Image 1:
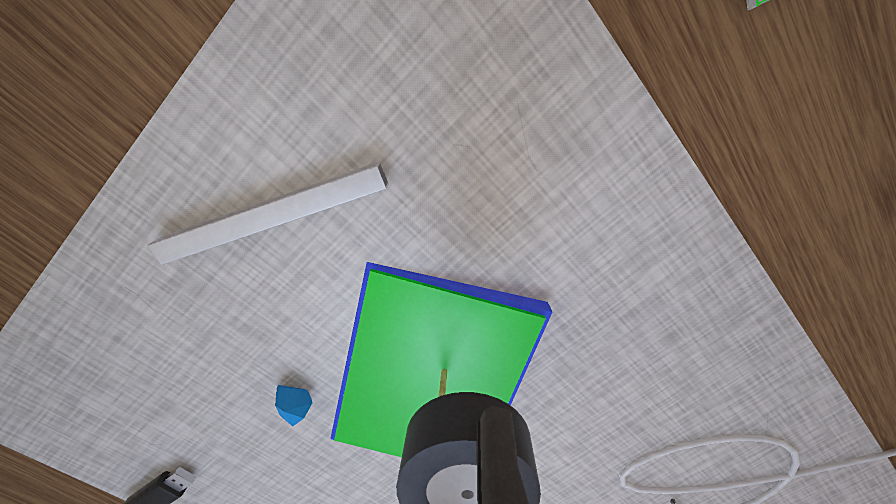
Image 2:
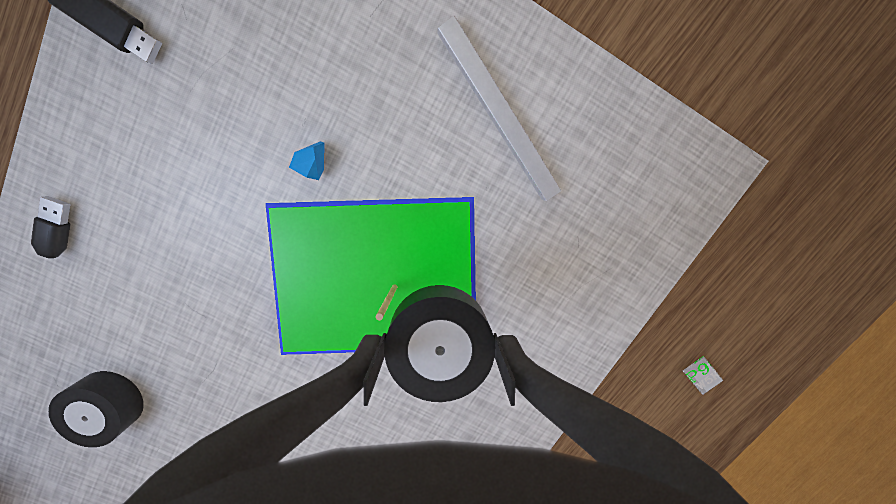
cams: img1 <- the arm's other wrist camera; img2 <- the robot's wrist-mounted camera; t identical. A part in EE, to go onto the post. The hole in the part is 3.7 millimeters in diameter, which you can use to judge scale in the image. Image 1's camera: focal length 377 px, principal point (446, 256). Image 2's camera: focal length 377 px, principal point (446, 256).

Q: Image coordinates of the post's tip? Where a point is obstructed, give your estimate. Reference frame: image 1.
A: (434, 468)
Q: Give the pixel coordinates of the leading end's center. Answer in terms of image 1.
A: (467, 439)
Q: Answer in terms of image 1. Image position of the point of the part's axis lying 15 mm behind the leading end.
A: (467, 480)
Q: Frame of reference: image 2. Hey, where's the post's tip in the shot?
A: (379, 316)
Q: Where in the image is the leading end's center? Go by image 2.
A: (439, 332)
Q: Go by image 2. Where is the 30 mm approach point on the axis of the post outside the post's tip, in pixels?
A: (365, 343)
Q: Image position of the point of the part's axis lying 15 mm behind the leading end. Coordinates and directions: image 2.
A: (439, 346)
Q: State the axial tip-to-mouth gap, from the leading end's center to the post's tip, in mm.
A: 6.8 mm
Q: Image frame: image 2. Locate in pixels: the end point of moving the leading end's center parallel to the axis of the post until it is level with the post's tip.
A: (439, 326)
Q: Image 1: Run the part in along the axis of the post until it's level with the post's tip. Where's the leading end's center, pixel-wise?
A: (467, 423)
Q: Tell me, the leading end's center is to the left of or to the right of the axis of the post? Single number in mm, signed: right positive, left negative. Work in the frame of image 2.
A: 26.4
